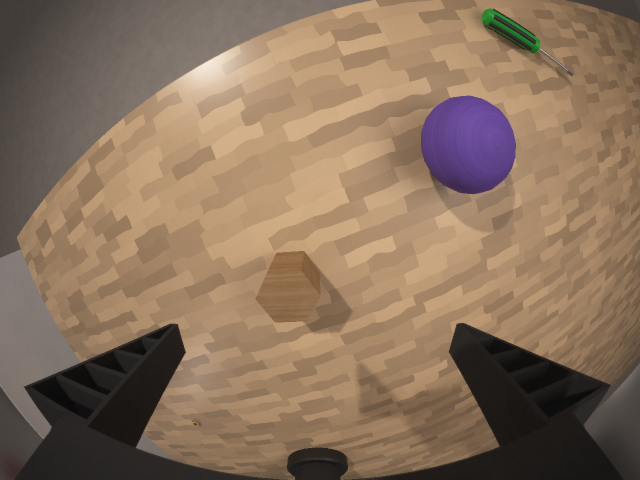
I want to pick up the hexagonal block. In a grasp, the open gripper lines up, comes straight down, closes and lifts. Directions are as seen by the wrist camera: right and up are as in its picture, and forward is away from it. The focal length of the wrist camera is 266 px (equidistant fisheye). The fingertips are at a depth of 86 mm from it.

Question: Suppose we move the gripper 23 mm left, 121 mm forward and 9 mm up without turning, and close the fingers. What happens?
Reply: It's held firmly, and lifts cleanly.
